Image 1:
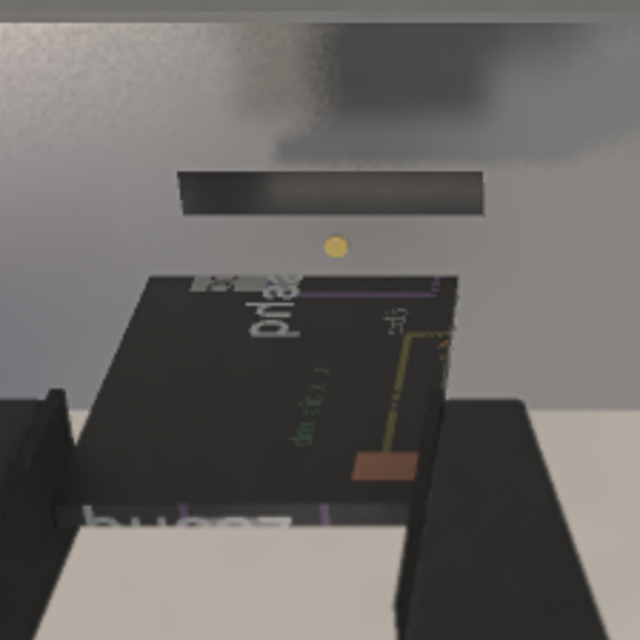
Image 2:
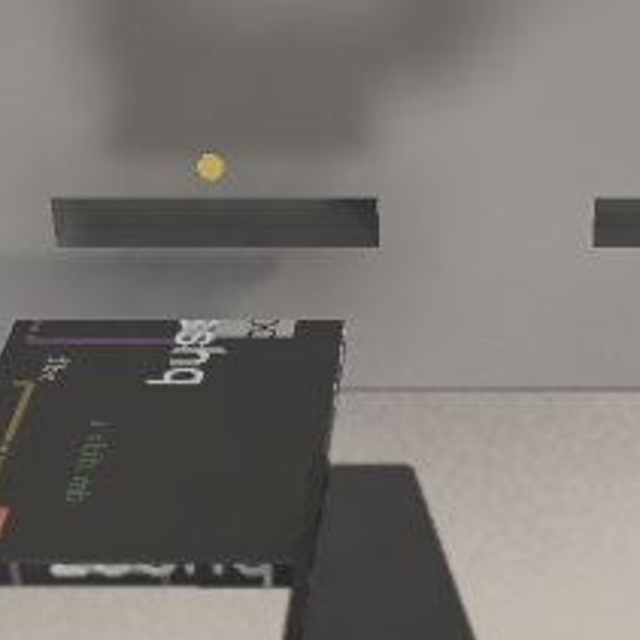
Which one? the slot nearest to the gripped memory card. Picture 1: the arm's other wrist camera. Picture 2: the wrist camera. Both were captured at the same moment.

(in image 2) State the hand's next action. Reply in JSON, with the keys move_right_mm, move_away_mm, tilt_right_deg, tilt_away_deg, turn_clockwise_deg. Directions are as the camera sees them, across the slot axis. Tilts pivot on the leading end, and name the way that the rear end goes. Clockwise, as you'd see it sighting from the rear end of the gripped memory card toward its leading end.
{"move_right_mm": 0.1, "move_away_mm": -0.5, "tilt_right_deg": 0, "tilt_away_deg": 0, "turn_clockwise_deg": 0}
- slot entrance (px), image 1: (331, 193)
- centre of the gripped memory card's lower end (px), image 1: (305, 286)
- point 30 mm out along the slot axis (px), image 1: (279, 367)
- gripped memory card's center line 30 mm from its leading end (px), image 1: (243, 498)
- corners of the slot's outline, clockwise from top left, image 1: (176, 170), (483, 170), (485, 216), (182, 216)
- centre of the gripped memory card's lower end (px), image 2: (182, 331)
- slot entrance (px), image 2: (216, 222)
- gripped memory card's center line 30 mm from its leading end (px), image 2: (113, 557)
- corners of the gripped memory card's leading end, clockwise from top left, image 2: (16, 318), (345, 318), (346, 344), (20, 344)
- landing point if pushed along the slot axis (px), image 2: (212, 227)
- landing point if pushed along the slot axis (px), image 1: (334, 188)
